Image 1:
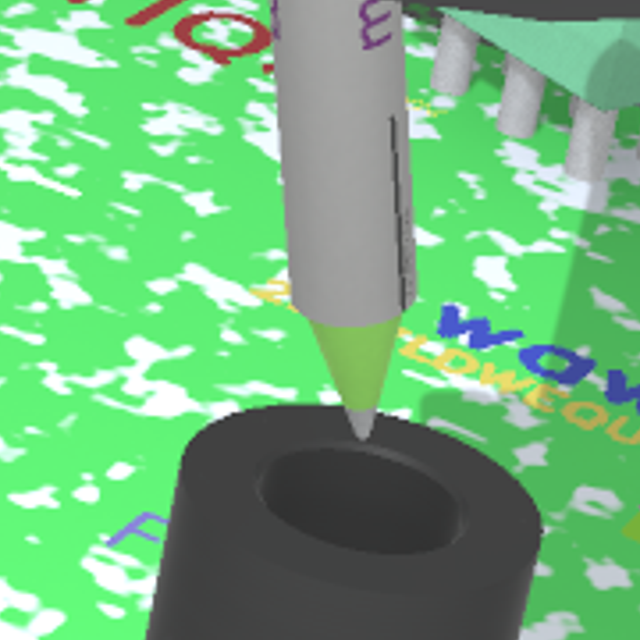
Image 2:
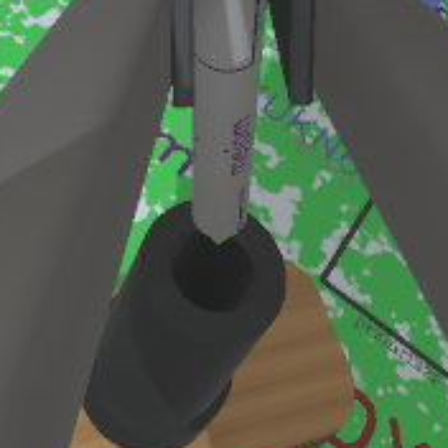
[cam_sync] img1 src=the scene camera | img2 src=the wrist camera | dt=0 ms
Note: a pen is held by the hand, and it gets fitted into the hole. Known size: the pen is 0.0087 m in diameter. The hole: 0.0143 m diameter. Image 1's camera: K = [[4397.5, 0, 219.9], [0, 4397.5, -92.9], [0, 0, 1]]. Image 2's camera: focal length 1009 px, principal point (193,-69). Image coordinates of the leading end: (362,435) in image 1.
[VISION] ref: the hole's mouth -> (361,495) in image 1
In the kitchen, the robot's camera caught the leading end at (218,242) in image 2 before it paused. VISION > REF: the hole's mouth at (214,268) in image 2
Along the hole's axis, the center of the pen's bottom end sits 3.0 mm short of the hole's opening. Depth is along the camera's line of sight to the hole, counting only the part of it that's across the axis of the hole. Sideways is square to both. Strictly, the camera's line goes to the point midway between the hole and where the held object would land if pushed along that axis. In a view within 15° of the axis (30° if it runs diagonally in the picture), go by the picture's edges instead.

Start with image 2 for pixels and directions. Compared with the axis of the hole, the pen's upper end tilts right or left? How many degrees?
11° left
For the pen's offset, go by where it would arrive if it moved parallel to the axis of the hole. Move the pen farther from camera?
No
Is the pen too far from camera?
Yes
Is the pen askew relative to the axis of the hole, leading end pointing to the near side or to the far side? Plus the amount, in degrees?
11° to the far side
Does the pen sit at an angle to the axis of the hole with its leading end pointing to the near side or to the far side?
Far side
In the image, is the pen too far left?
Yes
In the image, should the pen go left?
No
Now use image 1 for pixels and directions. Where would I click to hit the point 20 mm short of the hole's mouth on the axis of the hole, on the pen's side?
(418,238)
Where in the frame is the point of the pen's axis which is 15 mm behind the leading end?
(351,251)
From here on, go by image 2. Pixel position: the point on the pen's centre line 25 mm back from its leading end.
(221,173)
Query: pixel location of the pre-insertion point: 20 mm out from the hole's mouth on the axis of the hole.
(249,210)
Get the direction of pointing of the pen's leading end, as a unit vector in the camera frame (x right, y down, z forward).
[0.00, 0.64, 0.77]
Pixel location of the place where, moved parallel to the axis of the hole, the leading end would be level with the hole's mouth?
(213,250)
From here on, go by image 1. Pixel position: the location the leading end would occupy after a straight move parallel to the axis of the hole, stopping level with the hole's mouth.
(354,472)
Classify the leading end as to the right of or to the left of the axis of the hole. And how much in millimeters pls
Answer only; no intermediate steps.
0.8 mm left
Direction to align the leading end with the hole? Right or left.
Right
